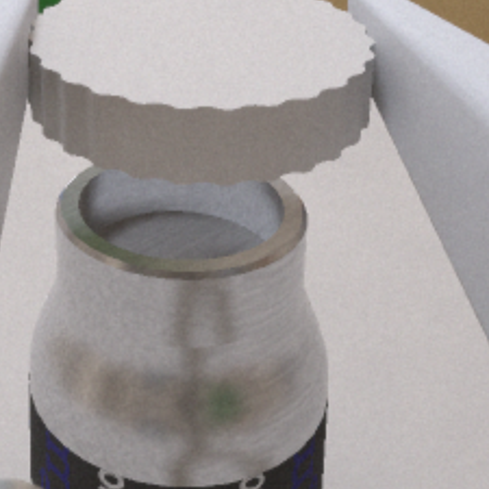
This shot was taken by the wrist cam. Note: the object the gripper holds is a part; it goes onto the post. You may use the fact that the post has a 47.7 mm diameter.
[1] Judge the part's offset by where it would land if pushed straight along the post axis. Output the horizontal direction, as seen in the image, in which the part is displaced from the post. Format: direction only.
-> right
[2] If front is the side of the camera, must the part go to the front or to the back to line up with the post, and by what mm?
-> To the back, 18 mm.
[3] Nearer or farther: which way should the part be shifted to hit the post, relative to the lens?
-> Farther
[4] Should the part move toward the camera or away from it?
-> away
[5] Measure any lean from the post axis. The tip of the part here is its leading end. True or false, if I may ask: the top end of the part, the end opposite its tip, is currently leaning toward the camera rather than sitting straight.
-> True
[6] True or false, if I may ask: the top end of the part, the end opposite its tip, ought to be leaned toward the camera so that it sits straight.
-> False
